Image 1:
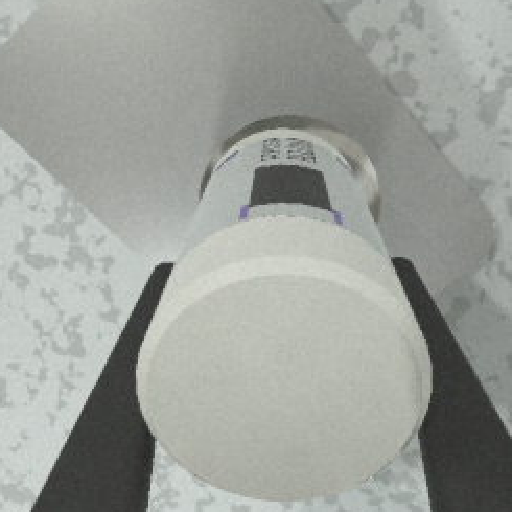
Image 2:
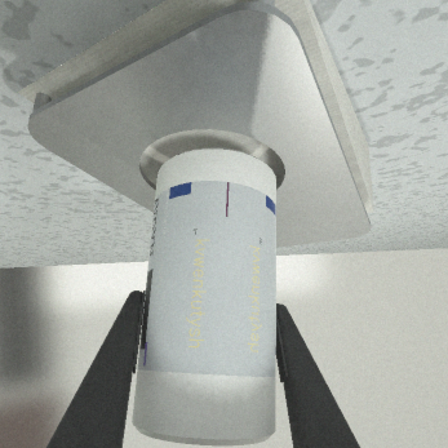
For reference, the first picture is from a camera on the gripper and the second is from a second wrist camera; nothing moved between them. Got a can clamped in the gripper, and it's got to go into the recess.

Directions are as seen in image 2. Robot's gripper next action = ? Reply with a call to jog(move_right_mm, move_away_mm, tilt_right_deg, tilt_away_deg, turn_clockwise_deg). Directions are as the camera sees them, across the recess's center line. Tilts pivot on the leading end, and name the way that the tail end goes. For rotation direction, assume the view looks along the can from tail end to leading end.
jog(-2.0, -1.9, -1, 1, 0)
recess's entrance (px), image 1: (290, 206)
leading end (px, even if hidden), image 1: (282, 202)
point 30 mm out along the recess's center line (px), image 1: (292, 243)
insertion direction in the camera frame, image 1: [0.00, -0.35, 0.94]
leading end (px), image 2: (216, 180)
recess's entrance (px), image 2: (211, 176)
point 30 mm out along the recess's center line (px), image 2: (206, 249)
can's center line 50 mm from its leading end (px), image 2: (209, 304)
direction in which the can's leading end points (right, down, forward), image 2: [0.06, -0.96, 0.26]
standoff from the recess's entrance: 0.5 mm
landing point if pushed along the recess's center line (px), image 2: (216, 179)
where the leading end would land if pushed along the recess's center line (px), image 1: (282, 201)
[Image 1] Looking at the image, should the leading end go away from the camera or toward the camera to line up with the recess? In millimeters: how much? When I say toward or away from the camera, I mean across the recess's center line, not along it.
away, 1.6 mm
